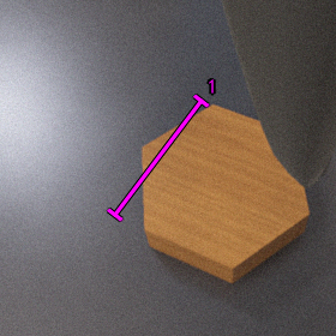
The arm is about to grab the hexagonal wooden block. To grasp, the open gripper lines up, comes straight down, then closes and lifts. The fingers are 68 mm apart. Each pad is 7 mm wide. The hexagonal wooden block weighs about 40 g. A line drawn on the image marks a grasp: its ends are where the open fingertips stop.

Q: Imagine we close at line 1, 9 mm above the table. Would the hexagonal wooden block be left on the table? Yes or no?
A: Yes
